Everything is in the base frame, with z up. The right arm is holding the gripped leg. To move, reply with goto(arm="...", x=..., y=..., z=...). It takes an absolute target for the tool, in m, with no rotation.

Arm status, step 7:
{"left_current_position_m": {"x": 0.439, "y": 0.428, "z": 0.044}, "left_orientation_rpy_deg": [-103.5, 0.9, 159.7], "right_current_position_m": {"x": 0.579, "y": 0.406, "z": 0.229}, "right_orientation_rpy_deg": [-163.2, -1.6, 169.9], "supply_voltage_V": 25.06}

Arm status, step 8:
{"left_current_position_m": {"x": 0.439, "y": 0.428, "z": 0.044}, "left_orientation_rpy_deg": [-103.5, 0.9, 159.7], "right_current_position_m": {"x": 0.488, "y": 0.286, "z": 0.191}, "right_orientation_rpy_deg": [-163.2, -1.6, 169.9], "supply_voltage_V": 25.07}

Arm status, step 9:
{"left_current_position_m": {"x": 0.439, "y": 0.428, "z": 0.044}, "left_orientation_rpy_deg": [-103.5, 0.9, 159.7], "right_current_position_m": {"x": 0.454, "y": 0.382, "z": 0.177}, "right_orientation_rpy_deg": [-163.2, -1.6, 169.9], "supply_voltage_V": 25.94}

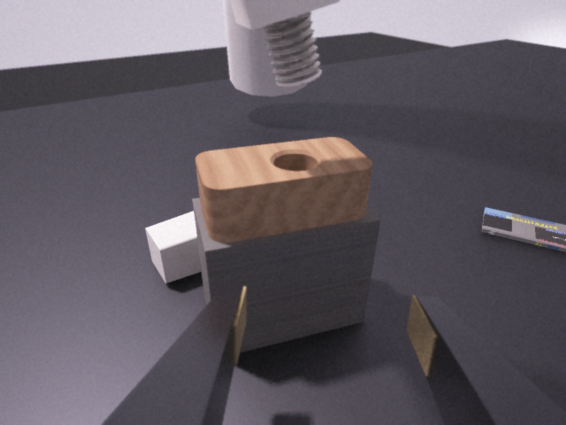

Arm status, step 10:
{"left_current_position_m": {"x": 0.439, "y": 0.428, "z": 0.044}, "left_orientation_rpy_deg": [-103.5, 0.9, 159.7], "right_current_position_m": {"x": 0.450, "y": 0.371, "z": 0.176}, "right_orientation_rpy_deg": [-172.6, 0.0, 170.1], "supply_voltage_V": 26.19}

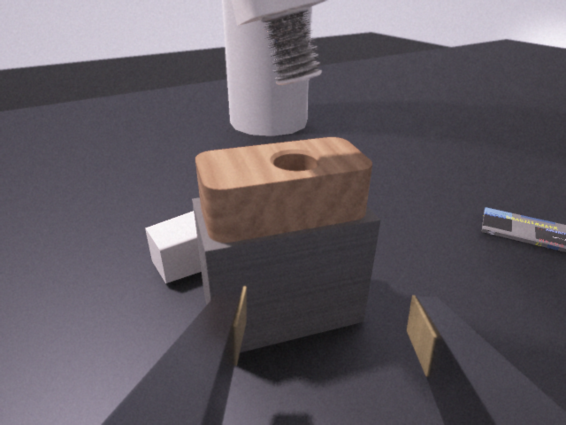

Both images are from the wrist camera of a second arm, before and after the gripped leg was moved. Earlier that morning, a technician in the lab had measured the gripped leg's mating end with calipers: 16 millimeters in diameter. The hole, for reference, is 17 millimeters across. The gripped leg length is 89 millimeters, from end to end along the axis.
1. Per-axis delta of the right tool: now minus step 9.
{"x": -0.004, "y": -0.011, "z": -0.001}
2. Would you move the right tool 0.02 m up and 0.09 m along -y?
goto(arm="right", x=0.450, y=0.281, z=0.196)
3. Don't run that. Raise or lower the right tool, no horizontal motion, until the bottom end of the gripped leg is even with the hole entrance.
goto(arm="right", x=0.450, y=0.371, z=0.146)
